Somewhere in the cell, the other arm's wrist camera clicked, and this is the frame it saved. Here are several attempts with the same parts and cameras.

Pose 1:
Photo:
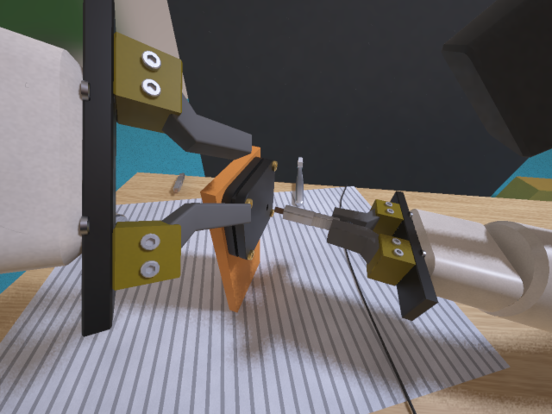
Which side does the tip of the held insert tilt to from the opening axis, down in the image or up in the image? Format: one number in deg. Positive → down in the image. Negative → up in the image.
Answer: 0
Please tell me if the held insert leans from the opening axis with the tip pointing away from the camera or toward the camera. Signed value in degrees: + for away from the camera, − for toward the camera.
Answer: 0
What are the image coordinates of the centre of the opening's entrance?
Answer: [267, 207]
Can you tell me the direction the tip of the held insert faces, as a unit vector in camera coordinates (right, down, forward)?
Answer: [-0.95, -0.24, 0.19]

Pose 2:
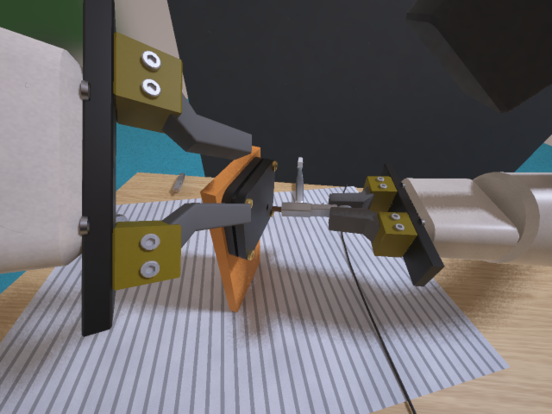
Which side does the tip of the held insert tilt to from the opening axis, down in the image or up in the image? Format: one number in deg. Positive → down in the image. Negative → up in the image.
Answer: 12
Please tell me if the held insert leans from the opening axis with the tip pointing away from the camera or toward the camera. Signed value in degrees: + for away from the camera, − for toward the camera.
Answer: -2
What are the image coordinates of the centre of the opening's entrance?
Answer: [267, 207]
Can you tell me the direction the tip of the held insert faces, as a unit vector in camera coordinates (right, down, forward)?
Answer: [-0.99, -0.03, 0.16]

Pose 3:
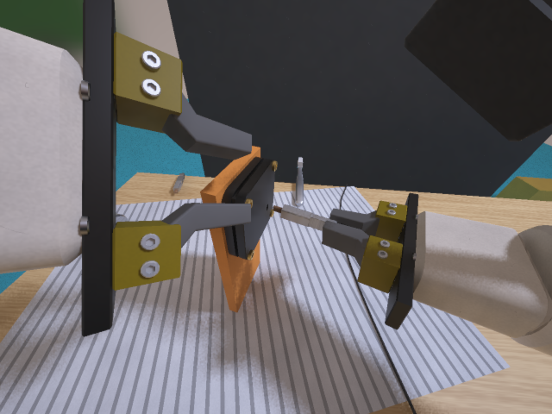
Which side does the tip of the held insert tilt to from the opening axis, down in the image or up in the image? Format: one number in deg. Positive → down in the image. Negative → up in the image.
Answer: -4
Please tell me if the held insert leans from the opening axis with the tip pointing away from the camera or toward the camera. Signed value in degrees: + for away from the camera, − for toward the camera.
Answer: 2
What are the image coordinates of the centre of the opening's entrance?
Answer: [267, 207]
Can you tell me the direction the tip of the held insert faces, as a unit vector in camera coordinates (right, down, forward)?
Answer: [-0.93, -0.30, 0.23]

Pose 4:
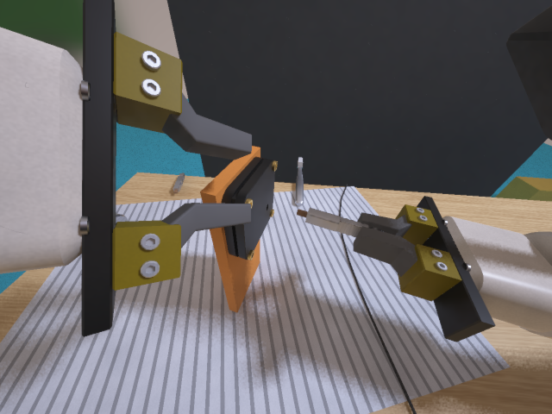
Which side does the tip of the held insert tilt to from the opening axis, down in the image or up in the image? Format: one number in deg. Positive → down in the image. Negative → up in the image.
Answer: -3
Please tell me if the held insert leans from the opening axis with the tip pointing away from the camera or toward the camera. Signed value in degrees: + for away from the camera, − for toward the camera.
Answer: 2
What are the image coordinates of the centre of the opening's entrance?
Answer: [267, 207]
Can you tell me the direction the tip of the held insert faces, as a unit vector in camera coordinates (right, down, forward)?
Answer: [-0.93, -0.28, 0.23]

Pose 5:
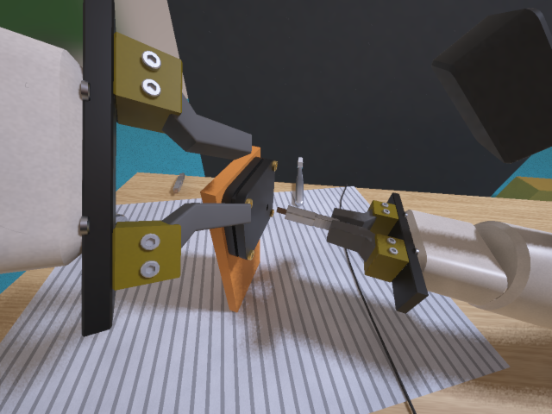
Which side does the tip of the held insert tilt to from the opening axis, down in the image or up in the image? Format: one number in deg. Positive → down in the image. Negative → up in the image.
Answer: -1
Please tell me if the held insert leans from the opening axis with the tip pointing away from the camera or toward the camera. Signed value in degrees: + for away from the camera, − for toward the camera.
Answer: -9
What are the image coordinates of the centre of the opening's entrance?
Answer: [267, 207]
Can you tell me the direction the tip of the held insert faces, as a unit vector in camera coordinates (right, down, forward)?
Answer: [-0.96, -0.26, 0.04]

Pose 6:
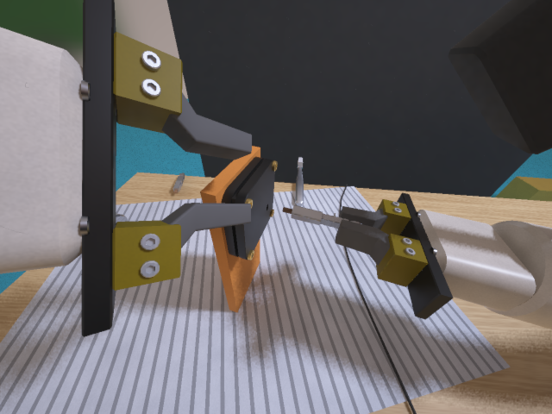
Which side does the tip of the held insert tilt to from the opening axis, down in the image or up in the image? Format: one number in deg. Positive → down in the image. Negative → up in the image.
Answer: 0
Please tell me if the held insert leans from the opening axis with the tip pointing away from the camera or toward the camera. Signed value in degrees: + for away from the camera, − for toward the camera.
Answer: 0
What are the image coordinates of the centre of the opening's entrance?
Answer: [267, 207]
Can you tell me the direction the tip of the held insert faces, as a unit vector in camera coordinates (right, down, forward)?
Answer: [-0.95, -0.23, 0.19]

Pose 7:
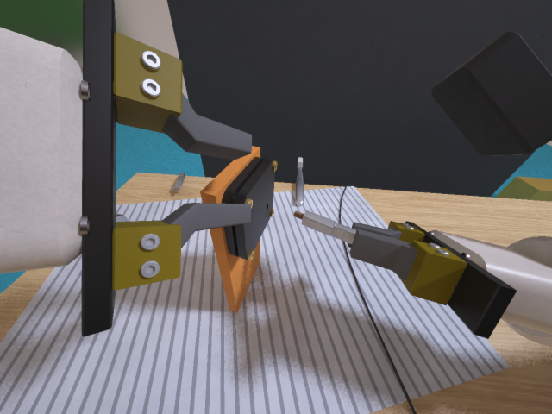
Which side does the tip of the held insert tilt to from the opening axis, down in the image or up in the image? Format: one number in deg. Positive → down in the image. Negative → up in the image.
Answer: -7
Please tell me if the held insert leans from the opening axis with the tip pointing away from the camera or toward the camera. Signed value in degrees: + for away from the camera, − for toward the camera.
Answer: 8
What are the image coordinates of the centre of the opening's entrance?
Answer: [267, 207]
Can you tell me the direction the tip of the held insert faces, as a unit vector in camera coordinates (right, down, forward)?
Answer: [-0.88, -0.35, 0.33]

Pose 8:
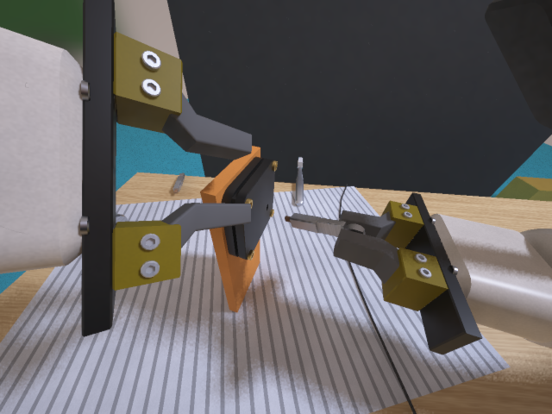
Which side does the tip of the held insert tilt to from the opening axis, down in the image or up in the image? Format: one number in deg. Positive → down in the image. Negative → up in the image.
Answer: 3
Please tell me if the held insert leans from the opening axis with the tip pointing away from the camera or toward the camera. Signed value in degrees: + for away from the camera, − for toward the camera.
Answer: 31
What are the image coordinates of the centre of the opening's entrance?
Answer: [267, 207]
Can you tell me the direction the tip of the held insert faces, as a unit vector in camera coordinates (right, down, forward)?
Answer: [-0.73, -0.11, 0.67]
